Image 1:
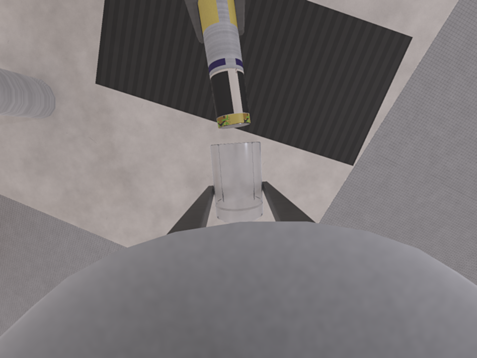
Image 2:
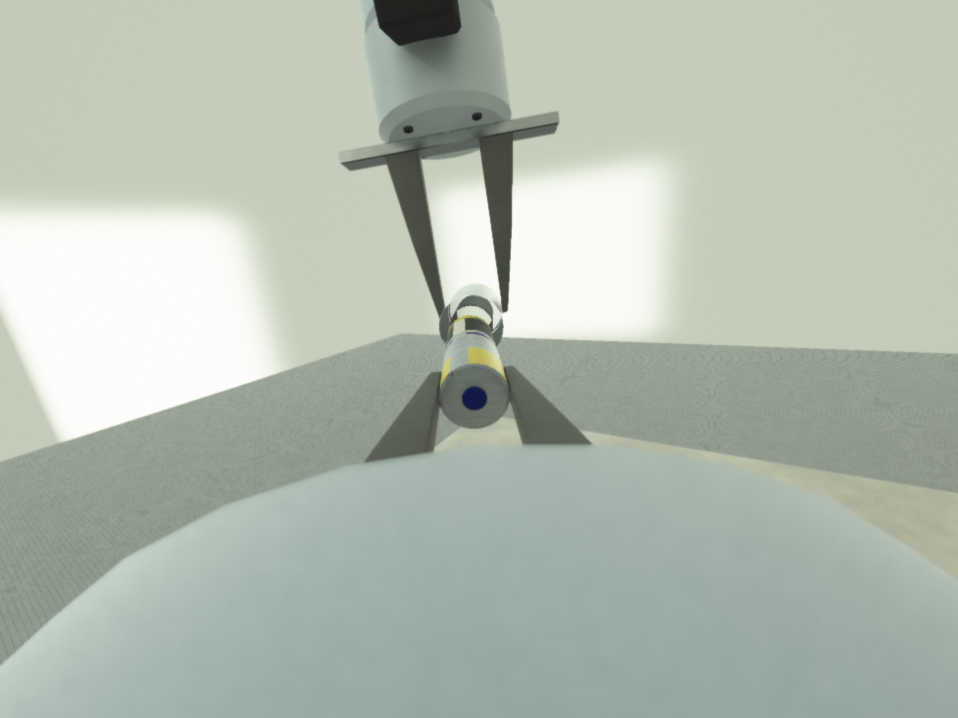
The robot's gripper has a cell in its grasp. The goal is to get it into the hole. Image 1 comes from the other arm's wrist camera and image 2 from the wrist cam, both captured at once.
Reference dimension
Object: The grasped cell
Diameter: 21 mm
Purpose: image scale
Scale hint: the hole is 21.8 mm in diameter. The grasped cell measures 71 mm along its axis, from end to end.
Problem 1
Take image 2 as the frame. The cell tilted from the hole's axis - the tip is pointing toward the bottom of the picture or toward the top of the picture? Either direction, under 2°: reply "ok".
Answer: ok
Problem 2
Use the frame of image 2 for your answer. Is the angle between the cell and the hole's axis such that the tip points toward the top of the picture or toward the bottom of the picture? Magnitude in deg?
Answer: 0°
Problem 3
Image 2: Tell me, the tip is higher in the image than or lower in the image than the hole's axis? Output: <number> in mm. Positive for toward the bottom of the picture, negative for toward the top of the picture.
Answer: 1.8
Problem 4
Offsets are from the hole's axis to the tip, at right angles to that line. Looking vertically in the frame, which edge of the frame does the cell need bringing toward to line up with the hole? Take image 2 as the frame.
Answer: The top edge
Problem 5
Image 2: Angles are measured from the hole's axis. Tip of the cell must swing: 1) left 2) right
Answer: 2
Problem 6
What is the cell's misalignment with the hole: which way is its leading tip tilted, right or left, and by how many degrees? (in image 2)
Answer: Left, 5 degrees
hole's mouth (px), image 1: (235, 143)
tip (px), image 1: (234, 126)
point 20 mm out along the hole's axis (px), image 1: (233, 111)
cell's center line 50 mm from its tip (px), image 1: (221, 40)
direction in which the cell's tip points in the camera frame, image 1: [0.15, 0.97, 0.17]
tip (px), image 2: (469, 336)
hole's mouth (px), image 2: (471, 327)
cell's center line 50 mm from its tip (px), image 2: (472, 373)
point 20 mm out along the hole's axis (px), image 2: (468, 338)
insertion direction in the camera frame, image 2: [0.04, -0.32, 0.95]
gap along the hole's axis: 10.9 mm
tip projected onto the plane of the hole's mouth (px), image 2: (471, 331)
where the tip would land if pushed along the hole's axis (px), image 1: (235, 143)
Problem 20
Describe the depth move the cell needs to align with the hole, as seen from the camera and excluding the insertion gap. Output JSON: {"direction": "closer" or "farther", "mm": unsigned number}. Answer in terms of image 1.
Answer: {"direction": "closer", "mm": 1.8}
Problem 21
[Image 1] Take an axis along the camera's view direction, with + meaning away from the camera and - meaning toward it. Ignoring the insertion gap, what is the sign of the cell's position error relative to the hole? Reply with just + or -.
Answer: +
